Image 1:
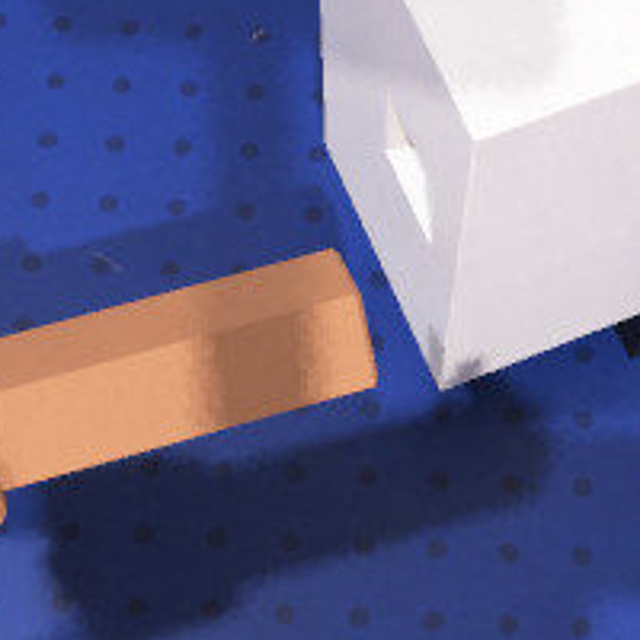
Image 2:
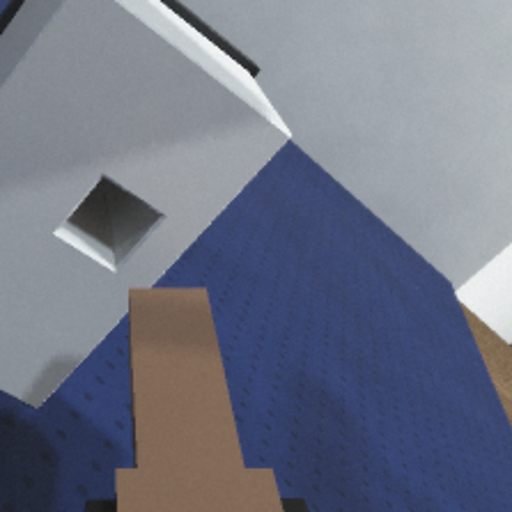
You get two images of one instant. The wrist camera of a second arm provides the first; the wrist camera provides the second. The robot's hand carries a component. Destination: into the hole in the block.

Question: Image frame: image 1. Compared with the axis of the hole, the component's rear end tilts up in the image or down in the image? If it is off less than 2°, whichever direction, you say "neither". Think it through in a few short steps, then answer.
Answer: Tip at (358, 315)
30 mm back along its center line: (151, 372)
If it were straight, that would be at (158, 391)
The difference has a component of 20.1 px up in the image
At about 7.22 px/mm, that's 20.1 / 7.22 = 2.8 mm
Its rear end leans asin(2.8 / 30) = 5° that way, so its tip points down in the image
Answer: Up

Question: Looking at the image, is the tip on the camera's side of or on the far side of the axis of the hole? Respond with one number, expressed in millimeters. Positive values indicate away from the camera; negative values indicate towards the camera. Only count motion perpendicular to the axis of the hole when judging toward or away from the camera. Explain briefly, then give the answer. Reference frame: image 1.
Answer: Image 1: tip at (358, 315), hole at (409, 169)
Image 2: tip at (166, 318), hole at (110, 225)
Let g be the gap along the axis, d the offset away from image 1's camera, and s the offset downward in image 1
s ≈ 16.8 mm
In image 1 it looks 13.7 mm out along the axis: 0.98 g + 0.21 d - 0.01 s = 13.7
In image 2 it looks 7.8 mm across the axis (right is positive): -0.94 d + 0.33 s = 7.8
Solving: g = 14.7 mm, d = -2.4 mm
Answer: -2.4

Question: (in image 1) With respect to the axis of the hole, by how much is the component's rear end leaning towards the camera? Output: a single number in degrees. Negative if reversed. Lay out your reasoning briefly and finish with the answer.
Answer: If it were straight, the component would be seen about 81° from end-on
It's seen about 83° from end-on
Its rear end leans 83 - 81 = 2° away from the camera, so its tip points towards the camera
Answer: -2

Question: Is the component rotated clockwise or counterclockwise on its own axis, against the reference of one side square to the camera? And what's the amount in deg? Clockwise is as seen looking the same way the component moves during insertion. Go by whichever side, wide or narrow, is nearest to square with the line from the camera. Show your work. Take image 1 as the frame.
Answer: Across its tip, its midline runs from (349, 273) to (367, 355)
Square to the camera, that would run from (345, 269) to (371, 360)
So it's rolled about 29° clockwise
Answer: 29° clockwise

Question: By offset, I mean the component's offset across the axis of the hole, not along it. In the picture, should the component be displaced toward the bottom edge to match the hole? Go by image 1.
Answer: No

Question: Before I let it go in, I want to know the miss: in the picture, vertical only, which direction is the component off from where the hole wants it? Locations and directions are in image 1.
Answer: Down
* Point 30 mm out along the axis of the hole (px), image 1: (212, 242)
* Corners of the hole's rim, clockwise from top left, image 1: (389, 98), (433, 188), (428, 237), (387, 152)
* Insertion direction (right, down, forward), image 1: [0.92, -0.36, 0.15]
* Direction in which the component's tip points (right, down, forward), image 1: [0.95, -0.27, 0.12]
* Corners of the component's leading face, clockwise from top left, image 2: (132, 289), (201, 289), (198, 346), (132, 346)
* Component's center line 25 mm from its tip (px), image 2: (175, 395)
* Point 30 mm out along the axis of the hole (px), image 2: (124, 308)
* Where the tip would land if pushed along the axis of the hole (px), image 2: (156, 279)
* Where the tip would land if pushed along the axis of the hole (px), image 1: (453, 279)
